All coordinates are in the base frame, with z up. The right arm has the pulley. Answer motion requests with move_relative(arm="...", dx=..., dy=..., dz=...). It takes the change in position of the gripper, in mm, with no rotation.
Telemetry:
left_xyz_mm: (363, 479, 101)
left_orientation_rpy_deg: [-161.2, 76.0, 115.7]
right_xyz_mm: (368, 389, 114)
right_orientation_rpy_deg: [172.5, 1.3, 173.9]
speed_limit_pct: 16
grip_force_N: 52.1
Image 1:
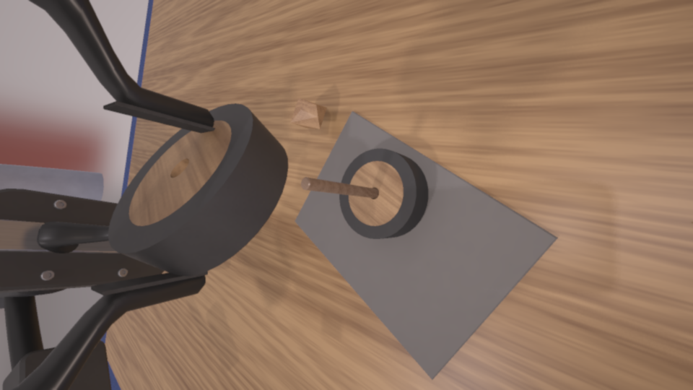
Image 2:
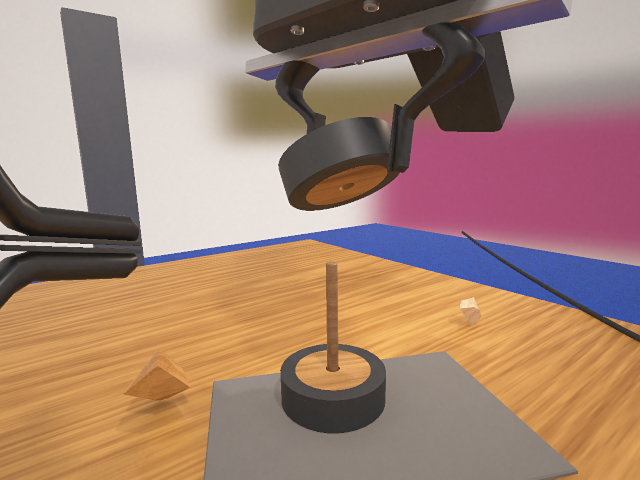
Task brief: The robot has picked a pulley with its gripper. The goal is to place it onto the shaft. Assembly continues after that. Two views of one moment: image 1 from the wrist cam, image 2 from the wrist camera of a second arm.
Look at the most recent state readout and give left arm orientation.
[-161.2, 76.0, 115.7]
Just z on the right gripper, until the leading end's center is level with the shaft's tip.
move_relative(arm="right", dx=0, dy=0, dz=-32)
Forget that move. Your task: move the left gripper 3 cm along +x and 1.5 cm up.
move_relative(arm="left", dx=30, dy=0, dz=15)
